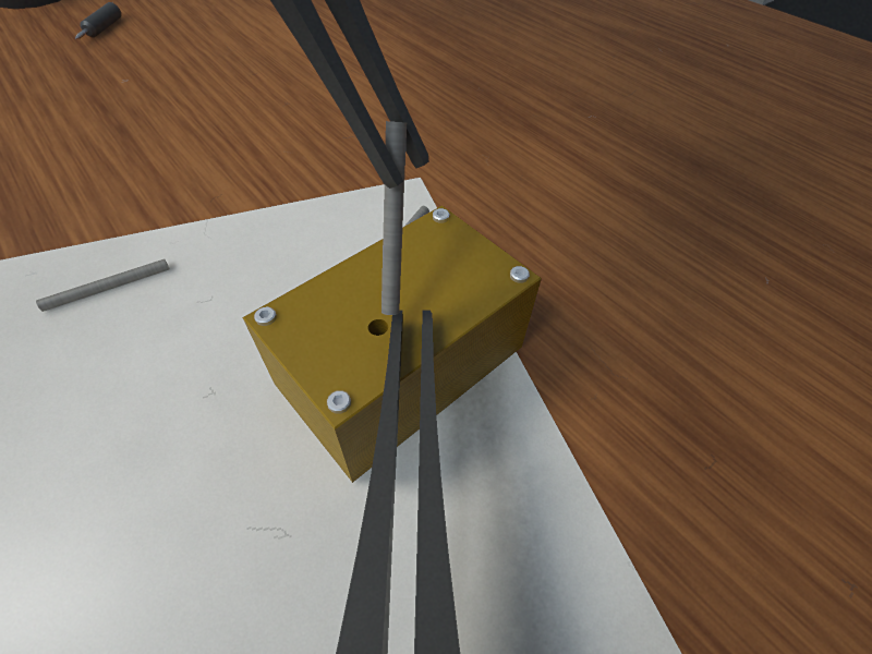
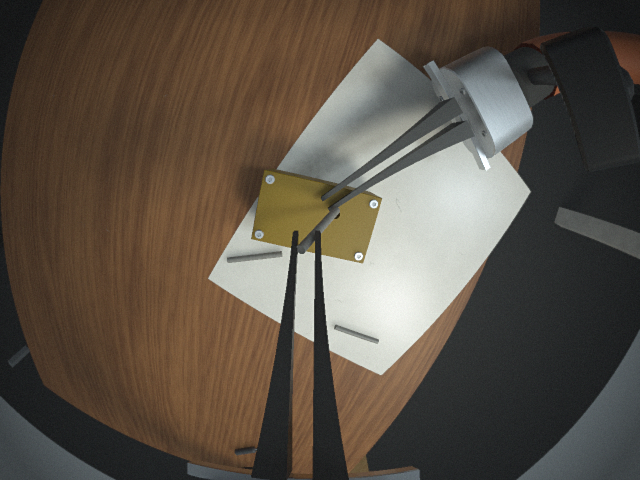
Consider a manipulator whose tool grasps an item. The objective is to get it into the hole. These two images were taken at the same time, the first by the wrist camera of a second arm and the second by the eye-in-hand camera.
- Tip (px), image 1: [390, 311]
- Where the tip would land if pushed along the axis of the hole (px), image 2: [334, 207]
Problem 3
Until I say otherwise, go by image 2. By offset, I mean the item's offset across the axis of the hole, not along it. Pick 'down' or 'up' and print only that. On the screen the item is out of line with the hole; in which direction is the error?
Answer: up
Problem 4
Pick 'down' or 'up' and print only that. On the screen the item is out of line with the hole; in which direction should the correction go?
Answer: down
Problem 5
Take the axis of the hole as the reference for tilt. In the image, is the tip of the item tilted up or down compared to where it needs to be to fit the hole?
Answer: up
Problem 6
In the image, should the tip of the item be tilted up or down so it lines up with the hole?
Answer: down
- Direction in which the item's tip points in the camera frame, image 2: [0.40, -0.48, 0.78]
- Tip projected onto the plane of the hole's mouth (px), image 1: [392, 333]
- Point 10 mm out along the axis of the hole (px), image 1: [375, 306]
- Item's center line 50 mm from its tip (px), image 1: [396, 127]
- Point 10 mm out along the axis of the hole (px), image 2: [336, 217]
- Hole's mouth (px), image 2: [335, 214]
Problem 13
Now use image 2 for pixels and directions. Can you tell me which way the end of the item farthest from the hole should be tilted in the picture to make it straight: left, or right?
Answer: Right
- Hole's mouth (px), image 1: [378, 327]
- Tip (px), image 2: [336, 210]
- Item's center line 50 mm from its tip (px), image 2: [301, 248]
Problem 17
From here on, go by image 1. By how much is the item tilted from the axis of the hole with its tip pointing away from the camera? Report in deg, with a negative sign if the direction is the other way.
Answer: -29
